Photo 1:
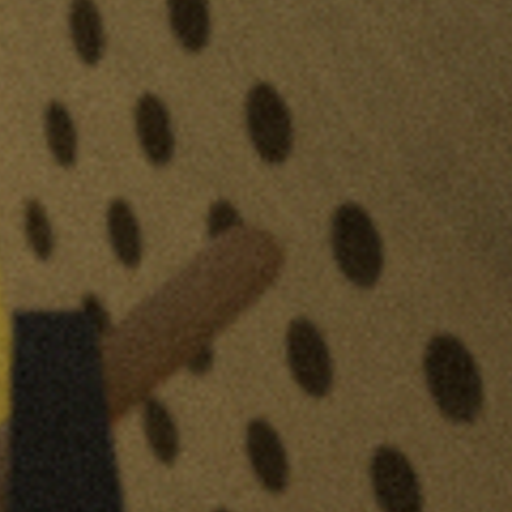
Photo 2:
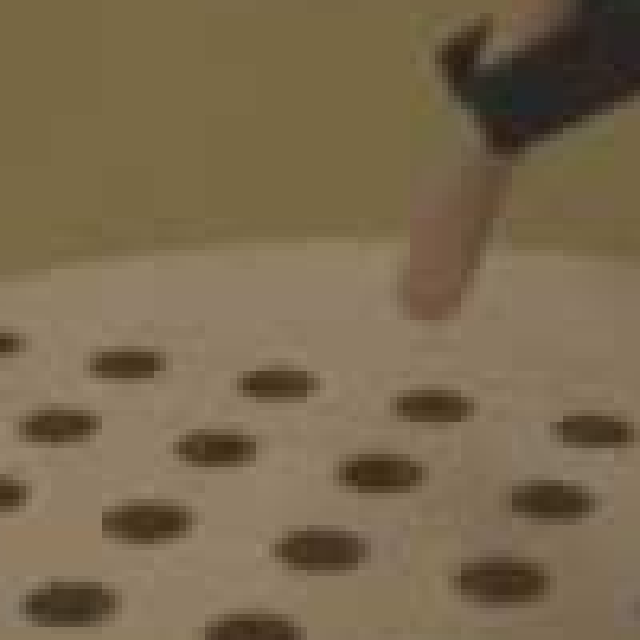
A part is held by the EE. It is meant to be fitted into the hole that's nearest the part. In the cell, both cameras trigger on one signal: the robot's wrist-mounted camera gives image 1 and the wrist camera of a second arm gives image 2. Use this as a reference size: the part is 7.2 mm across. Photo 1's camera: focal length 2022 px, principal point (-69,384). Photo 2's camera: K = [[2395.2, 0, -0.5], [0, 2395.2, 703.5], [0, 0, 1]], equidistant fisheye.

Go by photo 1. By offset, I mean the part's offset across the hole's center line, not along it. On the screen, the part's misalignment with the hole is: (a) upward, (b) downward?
(a) upward

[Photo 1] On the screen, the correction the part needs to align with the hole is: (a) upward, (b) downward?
(b) downward

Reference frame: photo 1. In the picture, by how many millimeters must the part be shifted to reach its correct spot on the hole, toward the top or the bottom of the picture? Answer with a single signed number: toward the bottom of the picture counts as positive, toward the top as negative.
+2.8 mm

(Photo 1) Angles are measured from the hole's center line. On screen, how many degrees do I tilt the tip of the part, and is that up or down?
23°, down

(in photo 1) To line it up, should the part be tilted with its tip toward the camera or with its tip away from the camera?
Tilt it 4° with its tip toward the camera.

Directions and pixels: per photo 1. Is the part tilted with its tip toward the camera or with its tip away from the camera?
It's tilted 4° with its tip away from the camera.

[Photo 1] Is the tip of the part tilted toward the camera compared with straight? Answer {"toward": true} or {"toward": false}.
{"toward": false}
